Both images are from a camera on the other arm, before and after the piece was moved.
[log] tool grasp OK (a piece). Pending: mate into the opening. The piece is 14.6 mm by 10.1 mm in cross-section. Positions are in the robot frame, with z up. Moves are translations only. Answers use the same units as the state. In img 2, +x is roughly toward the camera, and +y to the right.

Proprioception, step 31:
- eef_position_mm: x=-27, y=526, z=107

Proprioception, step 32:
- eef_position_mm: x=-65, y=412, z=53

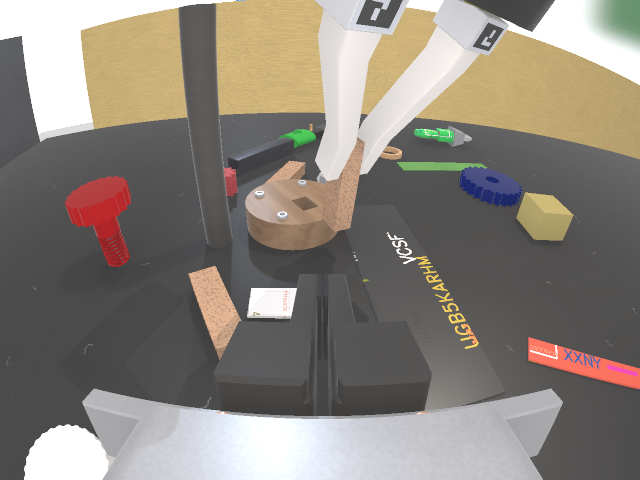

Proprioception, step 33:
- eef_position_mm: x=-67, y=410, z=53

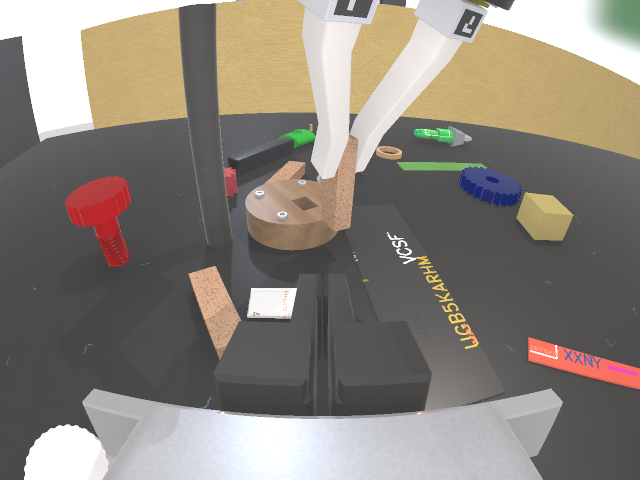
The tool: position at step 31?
x=-27, y=526, z=107

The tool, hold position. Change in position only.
x=0, y=0, z=0
